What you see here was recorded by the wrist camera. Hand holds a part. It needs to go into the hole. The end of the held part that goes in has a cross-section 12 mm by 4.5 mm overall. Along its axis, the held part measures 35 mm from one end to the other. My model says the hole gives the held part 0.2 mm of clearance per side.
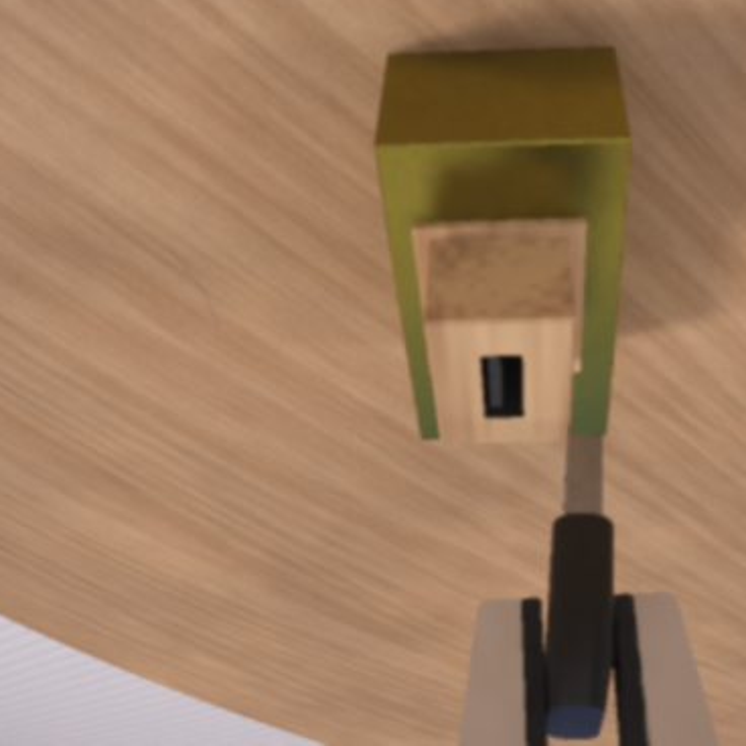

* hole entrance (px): (502, 388)
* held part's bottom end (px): (582, 459)
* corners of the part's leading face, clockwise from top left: (567, 432), (603, 433), (597, 484), (563, 482)
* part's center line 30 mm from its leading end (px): (576, 679)
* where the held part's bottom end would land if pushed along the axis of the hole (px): (582, 447)

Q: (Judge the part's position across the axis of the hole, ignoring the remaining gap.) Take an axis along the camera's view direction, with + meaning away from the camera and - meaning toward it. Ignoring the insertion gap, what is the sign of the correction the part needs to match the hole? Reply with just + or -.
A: -

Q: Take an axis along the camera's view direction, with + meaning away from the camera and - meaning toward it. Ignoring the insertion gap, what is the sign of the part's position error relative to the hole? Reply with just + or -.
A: +

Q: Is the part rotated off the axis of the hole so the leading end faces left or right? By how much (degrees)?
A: right, 4°
